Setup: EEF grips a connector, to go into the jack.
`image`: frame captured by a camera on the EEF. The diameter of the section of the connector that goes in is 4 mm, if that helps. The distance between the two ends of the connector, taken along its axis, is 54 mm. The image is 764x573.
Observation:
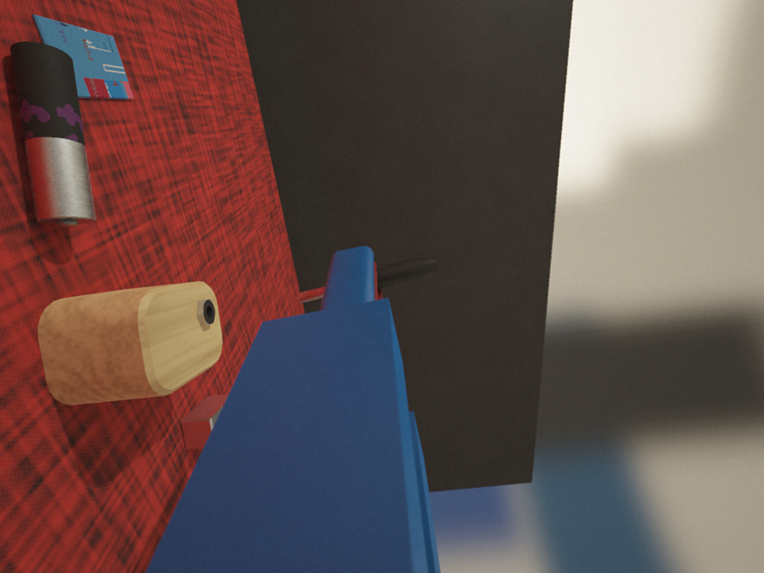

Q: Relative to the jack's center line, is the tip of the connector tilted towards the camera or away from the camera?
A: away
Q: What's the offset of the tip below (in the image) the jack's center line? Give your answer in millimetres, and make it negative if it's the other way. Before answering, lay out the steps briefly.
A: Tip at (298, 298), jack at (209, 312)
Gap along the axis ≈ 33.9 mm
Pushed straight in, it lands at (212, 307)
Its miss has a component of 4.0 px up in the image
Scale that way ≈ 2.59 px/mm
Offset = 4.0 / 2.59 = 1.5 mm
Final answer: -1.5
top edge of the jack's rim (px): (208, 306)
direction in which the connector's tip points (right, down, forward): [-0.97, 0.24, 0.07]
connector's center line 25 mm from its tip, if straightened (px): (362, 291)
